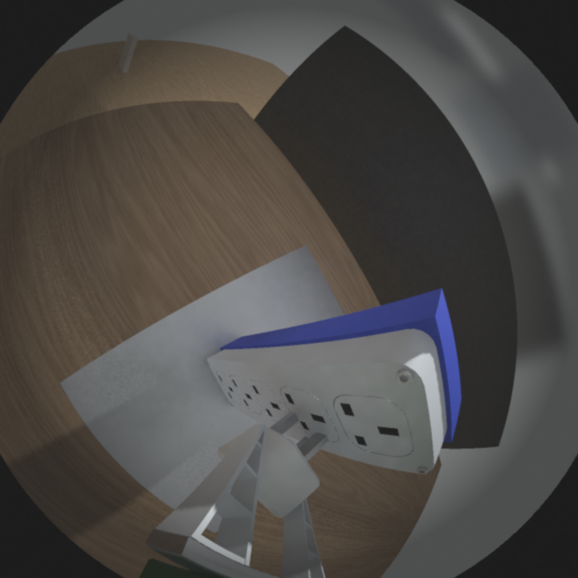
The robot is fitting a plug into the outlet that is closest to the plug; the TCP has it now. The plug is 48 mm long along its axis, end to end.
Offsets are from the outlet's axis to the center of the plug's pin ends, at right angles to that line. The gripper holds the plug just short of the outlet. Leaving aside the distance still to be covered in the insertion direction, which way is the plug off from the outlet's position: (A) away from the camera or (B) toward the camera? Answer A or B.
A
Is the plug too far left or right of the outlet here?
right
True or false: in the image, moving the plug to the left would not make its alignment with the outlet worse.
True
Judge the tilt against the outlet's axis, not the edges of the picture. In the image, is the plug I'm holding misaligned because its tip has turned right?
Yes
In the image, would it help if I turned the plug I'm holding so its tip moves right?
No
